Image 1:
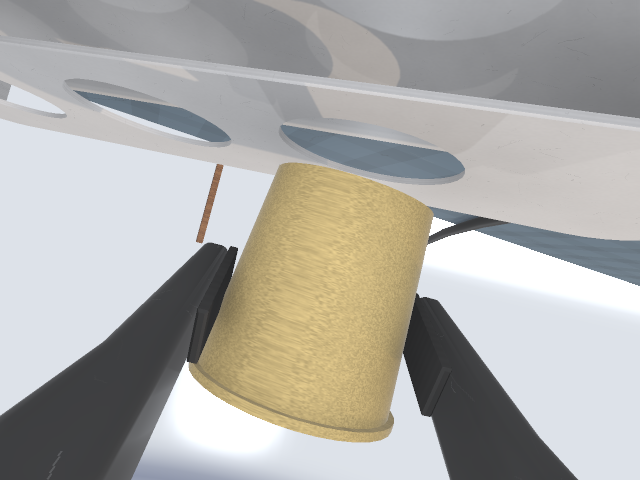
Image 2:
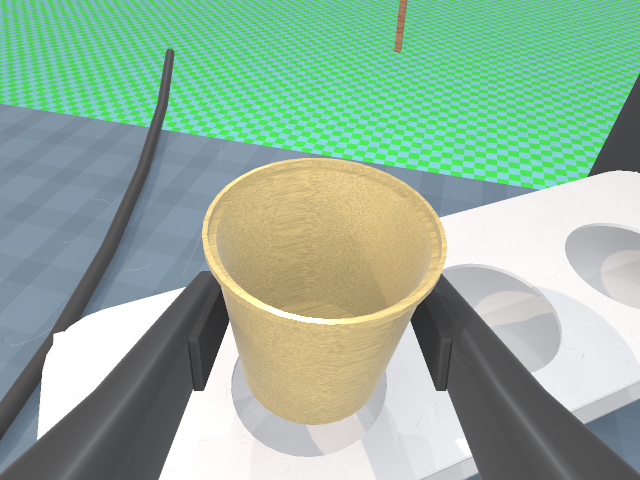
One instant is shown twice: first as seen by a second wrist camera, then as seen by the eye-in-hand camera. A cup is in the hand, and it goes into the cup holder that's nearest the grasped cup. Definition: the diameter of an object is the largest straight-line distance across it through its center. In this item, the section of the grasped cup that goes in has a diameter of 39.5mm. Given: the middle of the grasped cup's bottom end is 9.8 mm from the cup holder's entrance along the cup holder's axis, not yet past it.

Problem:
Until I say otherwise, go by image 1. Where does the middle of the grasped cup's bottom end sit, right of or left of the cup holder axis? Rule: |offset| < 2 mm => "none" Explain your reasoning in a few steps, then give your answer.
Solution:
Leading end at [354, 193], cup holder at [369, 156]
Gap along the axis ≈ 9.8 mm
Pushed straight in, it lands at [364, 155]
Its miss has a component of 5.1 px left
Scale that way ≈ 4.05 px/mm
Offset = 5.1 / 4.05 = 1.3 mm
Final answer: none

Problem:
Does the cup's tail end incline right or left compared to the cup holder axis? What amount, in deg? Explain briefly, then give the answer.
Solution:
Leading end at [354, 193]
30 mm back along its center line: [316, 310]
If it were straight, that would be at [324, 312]
The difference has a component of 8.1 px left
At about 4.13 px/mm, that's 8.1 / 4.13 = 2.0 mm
Its tail end leans asin(2.0 / 30) = 4° that way, so its leading end points right
Final answer: left, 4°

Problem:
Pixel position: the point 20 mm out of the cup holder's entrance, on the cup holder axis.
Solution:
[349, 234]

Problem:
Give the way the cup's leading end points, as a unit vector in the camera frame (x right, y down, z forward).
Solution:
[0.31, -0.95, 0.06]

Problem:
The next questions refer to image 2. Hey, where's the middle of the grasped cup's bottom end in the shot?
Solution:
[312, 356]

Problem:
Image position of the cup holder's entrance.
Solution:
[309, 376]

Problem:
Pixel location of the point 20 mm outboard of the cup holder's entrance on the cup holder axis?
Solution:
[307, 337]

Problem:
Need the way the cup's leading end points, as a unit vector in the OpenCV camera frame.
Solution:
[-0.07, 0.72, 0.69]

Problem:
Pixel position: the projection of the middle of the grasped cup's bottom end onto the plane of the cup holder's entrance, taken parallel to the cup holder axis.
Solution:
[313, 373]
